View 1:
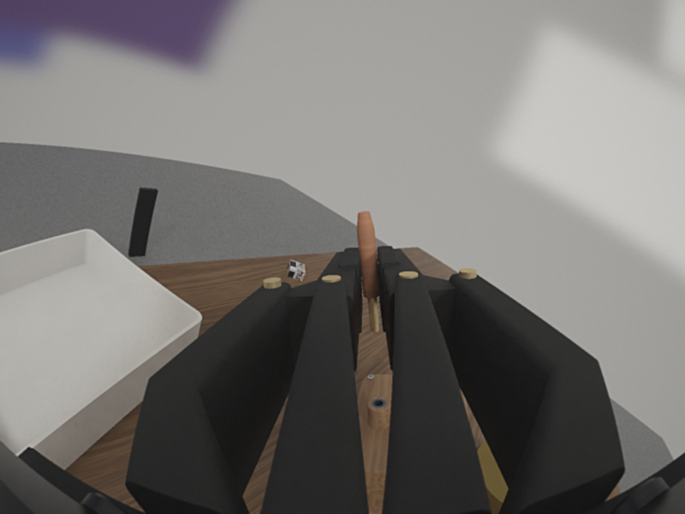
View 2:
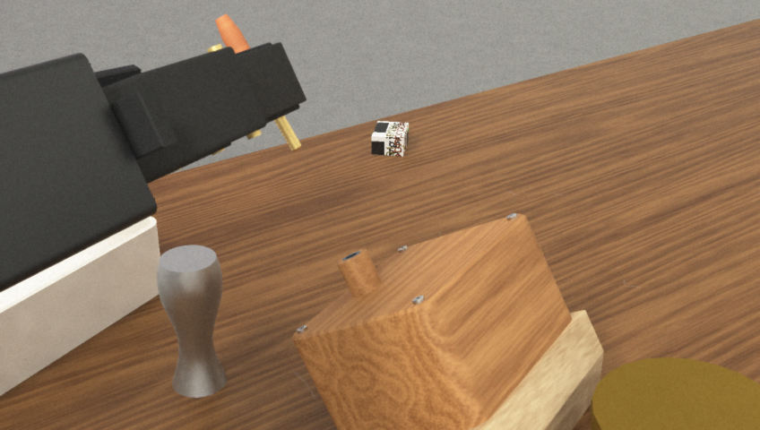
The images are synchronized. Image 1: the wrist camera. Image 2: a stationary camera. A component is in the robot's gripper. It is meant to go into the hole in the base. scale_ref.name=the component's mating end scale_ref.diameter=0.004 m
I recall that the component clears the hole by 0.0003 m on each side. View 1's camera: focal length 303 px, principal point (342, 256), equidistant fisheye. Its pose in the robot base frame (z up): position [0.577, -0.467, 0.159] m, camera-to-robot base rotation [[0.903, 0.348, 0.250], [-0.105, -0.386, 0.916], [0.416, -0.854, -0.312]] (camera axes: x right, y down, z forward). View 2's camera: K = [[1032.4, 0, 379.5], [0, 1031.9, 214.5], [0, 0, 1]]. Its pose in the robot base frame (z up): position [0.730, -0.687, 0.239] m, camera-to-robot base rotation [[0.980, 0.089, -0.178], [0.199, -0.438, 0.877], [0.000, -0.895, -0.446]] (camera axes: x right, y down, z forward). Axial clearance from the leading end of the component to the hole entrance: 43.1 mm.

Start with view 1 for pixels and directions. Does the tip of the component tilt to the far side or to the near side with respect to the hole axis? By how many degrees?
5 deg to the far side

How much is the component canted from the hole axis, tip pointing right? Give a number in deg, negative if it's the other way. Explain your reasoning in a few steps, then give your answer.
Tip at (374, 331)
50 mm back along its center line: (364, 219)
If it were straight, that would be at (368, 217)
The difference has a component of 3.9 px left
At about 2.56 px/mm, that's 3.9 / 2.56 = 1.5 mm
Its rear end leans asin(1.5 / 50) = 2° that way, so its tip points right
Answer: 2
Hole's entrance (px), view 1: (378, 403)
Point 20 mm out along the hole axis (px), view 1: (377, 372)
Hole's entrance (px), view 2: (351, 255)
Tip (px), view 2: (297, 149)
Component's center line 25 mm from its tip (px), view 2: (261, 87)
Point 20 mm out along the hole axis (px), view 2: (327, 206)
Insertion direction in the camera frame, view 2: [0.43, 0.89, 0.15]
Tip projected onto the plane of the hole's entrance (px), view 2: (349, 256)
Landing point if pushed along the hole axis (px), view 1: (377, 404)
